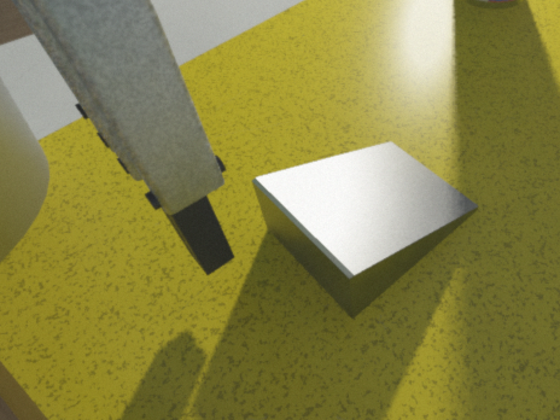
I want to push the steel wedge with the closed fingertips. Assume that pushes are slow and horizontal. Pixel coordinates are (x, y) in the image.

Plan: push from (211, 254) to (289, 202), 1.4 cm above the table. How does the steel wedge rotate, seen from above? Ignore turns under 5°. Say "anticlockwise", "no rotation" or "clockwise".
clockwise
